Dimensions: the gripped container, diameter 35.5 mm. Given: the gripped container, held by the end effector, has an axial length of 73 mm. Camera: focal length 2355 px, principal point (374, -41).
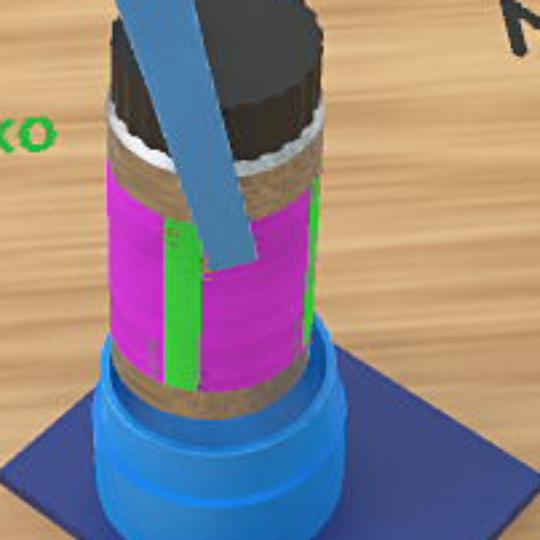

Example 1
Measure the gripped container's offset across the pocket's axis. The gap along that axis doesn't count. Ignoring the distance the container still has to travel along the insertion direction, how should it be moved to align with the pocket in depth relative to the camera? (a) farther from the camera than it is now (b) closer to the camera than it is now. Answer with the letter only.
a
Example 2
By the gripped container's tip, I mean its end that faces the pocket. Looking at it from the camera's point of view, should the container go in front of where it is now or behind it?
behind
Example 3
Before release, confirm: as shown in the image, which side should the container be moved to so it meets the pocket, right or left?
Right
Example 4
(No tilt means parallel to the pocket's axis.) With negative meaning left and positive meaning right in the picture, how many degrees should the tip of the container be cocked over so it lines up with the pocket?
2°
